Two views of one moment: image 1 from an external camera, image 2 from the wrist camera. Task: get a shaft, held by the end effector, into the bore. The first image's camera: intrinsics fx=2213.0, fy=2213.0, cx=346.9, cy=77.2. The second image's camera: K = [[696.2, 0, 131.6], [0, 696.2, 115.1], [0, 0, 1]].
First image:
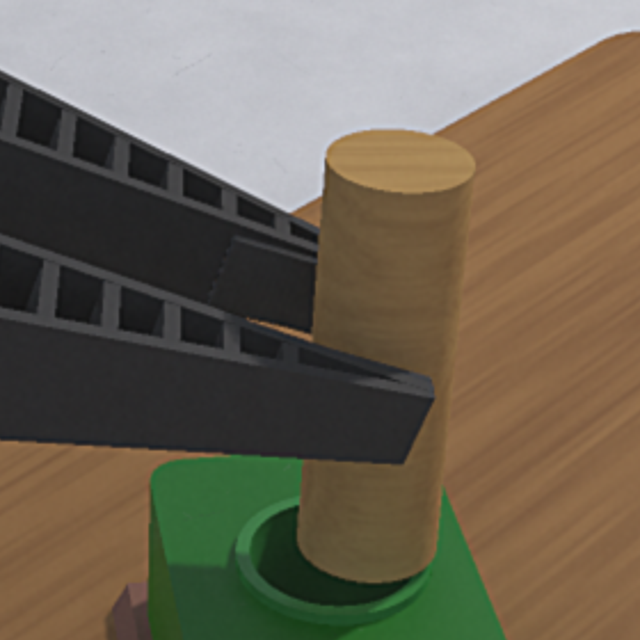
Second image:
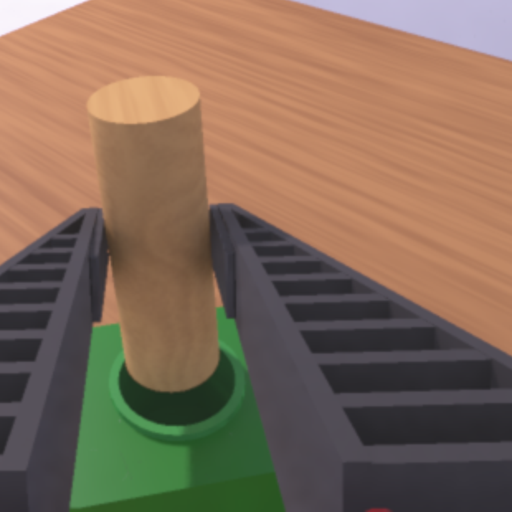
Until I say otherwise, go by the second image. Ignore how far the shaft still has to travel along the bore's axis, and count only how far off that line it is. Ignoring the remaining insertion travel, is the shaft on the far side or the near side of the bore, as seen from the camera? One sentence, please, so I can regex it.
It is on the far side.
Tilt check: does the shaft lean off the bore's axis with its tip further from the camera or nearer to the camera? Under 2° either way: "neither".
neither
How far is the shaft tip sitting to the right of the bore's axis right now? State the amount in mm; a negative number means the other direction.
-0.8
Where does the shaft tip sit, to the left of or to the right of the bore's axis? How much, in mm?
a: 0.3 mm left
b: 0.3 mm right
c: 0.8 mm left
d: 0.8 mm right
c
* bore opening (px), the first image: (334, 552)
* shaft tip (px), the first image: (366, 540)
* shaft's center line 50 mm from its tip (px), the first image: (387, 301)
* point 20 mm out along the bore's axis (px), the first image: (340, 461)
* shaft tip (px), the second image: (172, 354)
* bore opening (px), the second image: (176, 377)
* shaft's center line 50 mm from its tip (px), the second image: (154, 200)
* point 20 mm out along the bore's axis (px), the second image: (172, 320)
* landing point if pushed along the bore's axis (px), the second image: (172, 360)
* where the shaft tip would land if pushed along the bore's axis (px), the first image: (366, 549)
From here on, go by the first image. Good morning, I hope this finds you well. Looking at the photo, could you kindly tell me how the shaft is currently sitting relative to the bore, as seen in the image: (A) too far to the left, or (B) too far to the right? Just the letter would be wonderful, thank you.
B
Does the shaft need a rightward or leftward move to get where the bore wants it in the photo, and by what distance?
Leftward, 5.8 mm
